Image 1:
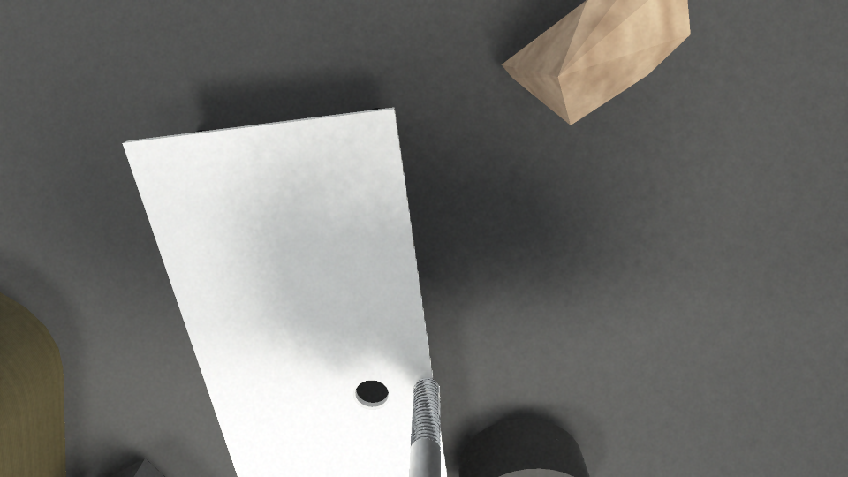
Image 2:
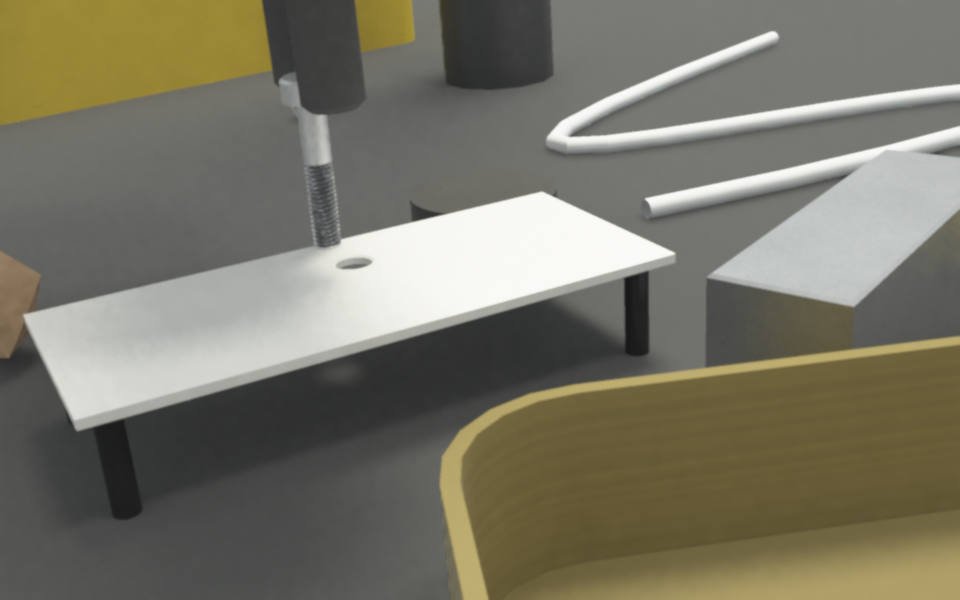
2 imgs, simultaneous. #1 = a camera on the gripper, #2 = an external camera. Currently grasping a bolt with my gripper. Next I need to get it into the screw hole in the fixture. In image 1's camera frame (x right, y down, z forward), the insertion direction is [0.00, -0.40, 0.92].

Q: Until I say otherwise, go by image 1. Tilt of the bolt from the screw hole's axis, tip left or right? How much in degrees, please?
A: right, 1.1°
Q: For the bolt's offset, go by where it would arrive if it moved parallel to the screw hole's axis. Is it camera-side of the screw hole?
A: Yes.
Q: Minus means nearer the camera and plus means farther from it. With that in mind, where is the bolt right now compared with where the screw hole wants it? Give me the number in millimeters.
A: -3 mm
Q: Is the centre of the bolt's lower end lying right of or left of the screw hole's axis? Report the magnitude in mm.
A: right, 12 mm
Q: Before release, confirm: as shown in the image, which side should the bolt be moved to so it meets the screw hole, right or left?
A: Left
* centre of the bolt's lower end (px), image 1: [426, 387]
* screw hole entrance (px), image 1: [371, 395]
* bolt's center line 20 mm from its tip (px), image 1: [425, 456]
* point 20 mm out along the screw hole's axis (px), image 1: [362, 463]
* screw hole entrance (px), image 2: [353, 261]
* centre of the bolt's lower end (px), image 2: [327, 244]
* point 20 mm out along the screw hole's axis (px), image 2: [342, 166]
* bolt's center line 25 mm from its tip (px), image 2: [313, 129]
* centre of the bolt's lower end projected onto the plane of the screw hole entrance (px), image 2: [328, 245]
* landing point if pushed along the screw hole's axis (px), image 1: [426, 387]
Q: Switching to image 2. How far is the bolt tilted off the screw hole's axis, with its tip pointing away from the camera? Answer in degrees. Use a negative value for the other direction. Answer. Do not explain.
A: 1.1
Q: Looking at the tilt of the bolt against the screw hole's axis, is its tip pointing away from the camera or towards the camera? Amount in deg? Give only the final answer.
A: away, 1.1°
